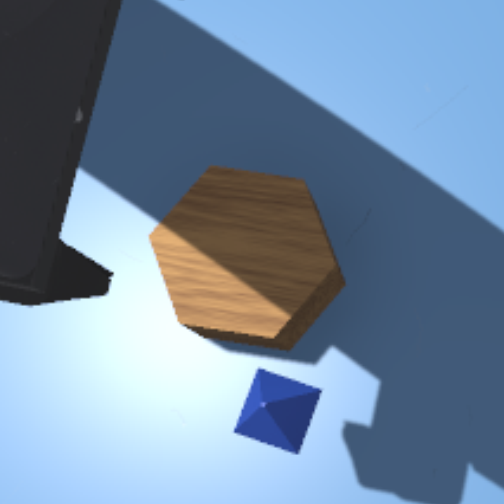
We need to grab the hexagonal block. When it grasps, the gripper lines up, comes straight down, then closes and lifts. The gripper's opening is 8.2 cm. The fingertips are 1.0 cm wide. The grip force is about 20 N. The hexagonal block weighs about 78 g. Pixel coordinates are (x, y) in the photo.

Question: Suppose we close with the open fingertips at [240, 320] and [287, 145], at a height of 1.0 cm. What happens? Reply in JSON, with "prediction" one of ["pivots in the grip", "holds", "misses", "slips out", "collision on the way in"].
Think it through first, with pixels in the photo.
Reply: Way in: a finger hits the hexagonal block at [215, 307].
Answer: {"prediction": "collision on the way in"}
